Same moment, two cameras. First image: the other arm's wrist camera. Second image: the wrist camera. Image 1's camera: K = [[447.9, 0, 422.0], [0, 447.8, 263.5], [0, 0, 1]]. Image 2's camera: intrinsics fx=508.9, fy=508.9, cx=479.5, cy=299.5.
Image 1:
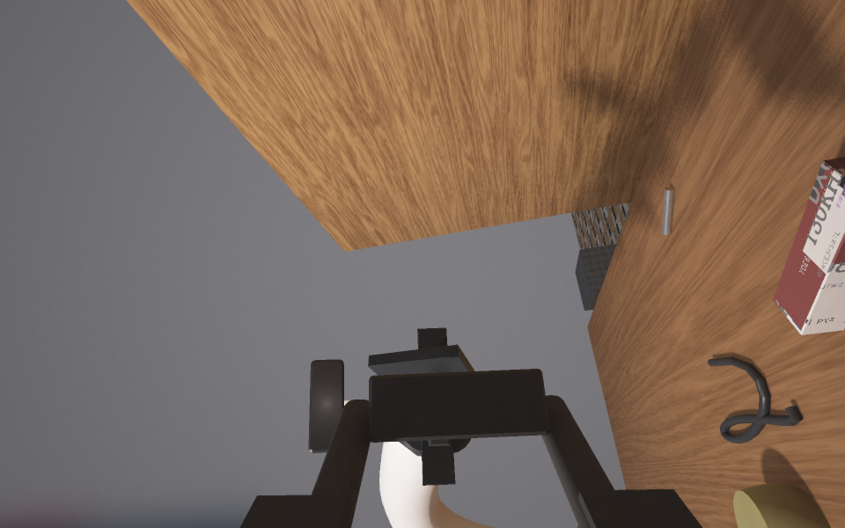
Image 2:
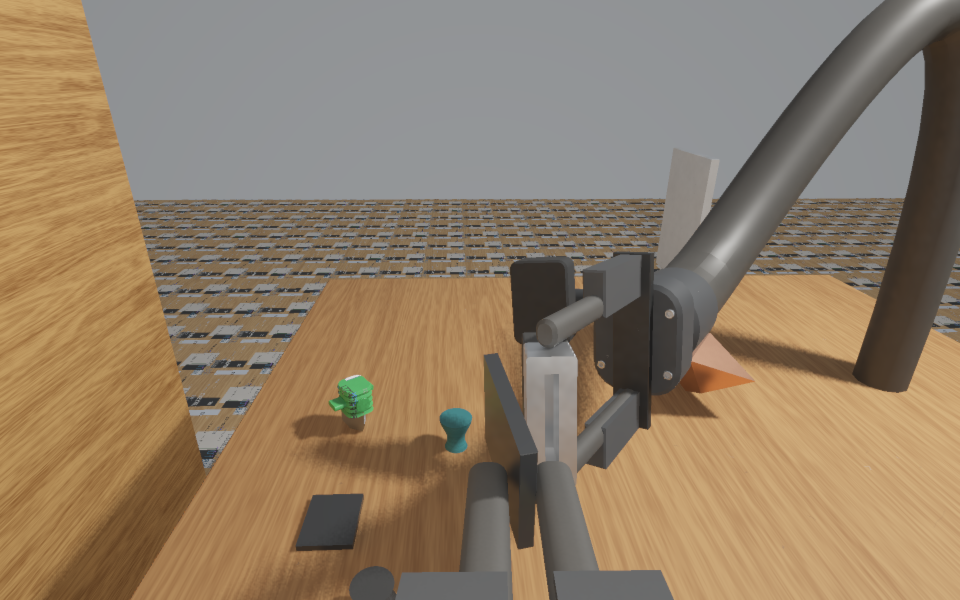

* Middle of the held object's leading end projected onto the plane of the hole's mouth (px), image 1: [411, 351]
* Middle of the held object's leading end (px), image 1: [411, 355]
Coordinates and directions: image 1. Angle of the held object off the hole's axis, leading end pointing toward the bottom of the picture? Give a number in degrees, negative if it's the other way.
-12
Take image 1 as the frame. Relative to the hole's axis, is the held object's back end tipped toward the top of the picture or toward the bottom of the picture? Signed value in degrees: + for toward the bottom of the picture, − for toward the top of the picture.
12
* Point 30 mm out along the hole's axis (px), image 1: [446, 415]
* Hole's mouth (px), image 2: [552, 423]
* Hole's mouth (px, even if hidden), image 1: [450, 411]
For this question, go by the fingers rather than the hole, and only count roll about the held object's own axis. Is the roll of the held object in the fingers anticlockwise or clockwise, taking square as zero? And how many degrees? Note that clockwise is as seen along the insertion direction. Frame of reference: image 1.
1 deg clockwise
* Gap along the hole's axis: 8.0 mm
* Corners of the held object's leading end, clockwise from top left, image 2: [483, 354], [497, 352], [497, 436], [485, 438]
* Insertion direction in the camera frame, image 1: [0.00, -0.37, -0.93]
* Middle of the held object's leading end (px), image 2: [491, 397]
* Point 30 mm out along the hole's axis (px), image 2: [562, 464]
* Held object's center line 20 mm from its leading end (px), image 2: [504, 437]
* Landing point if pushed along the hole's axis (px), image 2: [491, 389]
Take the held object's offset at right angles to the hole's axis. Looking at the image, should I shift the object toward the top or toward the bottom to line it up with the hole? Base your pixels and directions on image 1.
Shift it toward the bottom of the image.
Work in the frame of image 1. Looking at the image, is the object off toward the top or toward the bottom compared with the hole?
It's off toward the top of the image.
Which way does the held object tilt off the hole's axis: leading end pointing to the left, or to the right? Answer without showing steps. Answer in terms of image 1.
Left
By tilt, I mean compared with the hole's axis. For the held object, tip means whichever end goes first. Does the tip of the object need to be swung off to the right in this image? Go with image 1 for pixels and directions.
Yes.
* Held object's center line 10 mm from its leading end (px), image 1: [419, 364]
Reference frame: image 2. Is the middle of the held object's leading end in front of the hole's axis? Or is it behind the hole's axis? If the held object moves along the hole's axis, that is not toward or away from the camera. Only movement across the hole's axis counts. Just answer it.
In front
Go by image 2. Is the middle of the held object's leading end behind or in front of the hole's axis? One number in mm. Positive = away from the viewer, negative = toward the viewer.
-15.8
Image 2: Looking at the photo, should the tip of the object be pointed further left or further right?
It should be pointed further right.
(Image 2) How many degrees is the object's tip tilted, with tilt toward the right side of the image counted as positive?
-11°
